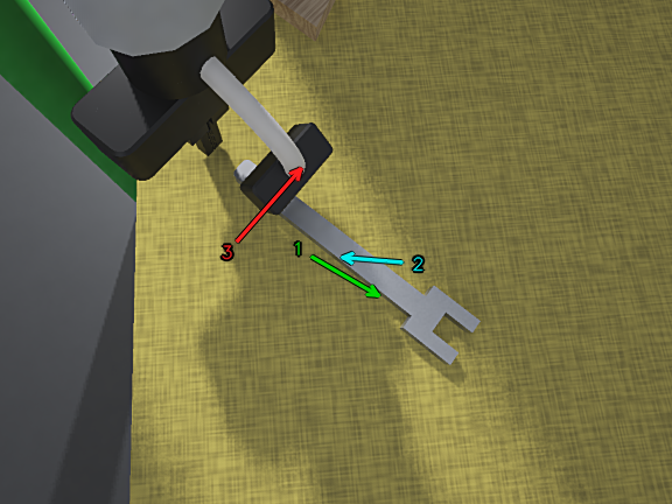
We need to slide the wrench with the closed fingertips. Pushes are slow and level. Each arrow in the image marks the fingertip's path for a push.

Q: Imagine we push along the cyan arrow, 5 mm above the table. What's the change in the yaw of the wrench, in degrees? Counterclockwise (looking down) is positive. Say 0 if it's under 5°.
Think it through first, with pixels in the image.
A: The push goes from (401, 262) to (343, 257).
In the image, it goes mostly left.
The center of mass is at (356, 259).
The push's line passes through the center of mass.
Pushing left, through the center of mass, slides it with almost no turn.
Answer: 0
